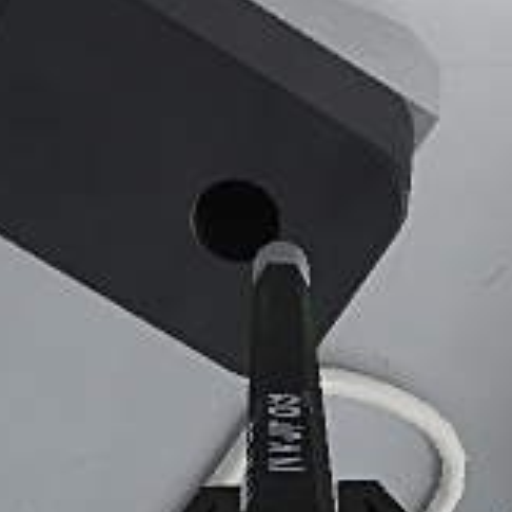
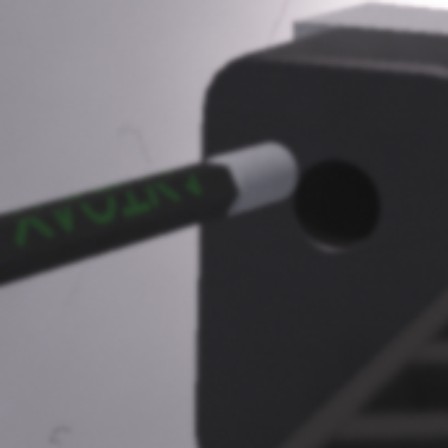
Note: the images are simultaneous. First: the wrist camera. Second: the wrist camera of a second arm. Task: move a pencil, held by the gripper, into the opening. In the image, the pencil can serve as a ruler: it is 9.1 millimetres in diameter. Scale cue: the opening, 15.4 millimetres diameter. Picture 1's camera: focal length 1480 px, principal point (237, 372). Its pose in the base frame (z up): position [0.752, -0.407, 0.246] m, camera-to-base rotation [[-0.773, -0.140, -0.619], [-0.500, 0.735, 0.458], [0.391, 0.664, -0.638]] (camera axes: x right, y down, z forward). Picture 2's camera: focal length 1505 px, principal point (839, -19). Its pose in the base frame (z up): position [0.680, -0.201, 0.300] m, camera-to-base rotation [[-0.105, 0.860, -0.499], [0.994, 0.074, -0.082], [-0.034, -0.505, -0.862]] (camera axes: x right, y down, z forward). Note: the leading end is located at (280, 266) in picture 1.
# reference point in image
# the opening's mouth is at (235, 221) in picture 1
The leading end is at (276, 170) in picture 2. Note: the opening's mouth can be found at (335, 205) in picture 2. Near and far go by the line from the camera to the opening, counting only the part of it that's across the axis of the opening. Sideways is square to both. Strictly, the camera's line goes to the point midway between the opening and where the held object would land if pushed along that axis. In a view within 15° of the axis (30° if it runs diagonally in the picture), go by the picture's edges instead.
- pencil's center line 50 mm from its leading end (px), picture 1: (283, 350)
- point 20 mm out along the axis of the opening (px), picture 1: (219, 266)
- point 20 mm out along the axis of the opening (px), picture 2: (282, 235)
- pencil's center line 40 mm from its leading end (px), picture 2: (84, 225)
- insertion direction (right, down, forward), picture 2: [0.09, -0.09, 0.99]
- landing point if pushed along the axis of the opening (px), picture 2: (317, 151)
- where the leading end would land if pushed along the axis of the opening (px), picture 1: (289, 232)
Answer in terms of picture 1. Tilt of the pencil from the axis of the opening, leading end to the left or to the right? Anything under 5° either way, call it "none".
none
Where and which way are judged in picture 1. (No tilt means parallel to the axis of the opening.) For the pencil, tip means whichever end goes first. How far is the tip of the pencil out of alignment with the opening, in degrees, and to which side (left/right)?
3 degrees, left
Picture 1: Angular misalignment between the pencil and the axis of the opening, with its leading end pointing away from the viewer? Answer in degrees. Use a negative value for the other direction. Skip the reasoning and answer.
12
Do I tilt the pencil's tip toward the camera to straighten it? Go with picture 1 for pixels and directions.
Yes.
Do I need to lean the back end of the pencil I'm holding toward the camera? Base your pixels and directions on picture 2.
Yes.
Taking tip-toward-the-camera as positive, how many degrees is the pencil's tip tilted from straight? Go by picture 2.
10 degrees
